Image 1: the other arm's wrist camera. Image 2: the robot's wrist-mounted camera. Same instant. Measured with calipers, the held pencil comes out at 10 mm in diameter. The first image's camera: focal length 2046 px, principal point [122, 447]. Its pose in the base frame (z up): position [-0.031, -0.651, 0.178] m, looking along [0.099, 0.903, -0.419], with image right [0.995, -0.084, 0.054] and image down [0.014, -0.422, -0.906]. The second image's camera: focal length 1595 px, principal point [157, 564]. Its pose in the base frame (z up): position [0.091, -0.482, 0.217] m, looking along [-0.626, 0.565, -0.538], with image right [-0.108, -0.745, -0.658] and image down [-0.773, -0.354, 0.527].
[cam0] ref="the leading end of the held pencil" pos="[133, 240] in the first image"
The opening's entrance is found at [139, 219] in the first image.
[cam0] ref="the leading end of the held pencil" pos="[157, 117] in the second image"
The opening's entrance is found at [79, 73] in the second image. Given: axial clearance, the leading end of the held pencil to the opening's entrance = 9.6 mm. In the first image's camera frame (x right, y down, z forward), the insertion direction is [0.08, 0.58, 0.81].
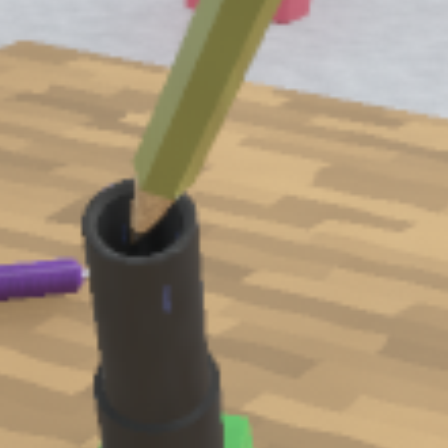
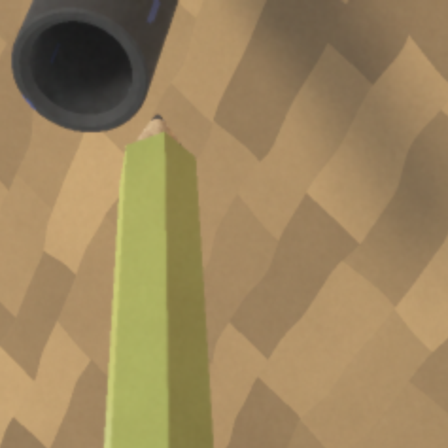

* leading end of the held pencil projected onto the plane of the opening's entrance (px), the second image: [170, 77]

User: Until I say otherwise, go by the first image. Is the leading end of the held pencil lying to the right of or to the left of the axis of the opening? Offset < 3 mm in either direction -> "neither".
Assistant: neither

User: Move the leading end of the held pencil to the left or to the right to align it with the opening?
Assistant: right

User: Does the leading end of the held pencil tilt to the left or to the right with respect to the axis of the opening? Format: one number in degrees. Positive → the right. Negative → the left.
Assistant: -15

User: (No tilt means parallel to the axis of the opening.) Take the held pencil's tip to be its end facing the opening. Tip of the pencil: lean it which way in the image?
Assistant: Right
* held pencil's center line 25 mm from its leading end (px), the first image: [168, 160]
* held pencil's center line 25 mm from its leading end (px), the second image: [157, 180]

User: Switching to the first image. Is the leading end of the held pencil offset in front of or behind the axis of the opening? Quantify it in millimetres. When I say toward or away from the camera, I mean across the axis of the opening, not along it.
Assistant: 12.9 mm in front
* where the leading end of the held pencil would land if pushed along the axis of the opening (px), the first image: [137, 278]
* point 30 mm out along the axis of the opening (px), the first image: [125, 90]
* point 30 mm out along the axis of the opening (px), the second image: [27, 205]

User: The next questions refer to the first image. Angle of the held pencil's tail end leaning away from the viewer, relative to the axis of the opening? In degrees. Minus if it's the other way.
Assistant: -14

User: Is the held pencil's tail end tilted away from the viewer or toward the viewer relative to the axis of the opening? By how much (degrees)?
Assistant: 14° toward

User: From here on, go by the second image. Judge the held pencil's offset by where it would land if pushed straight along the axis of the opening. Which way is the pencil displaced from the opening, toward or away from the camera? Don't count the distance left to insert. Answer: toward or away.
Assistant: toward

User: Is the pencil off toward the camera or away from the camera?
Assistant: toward the camera
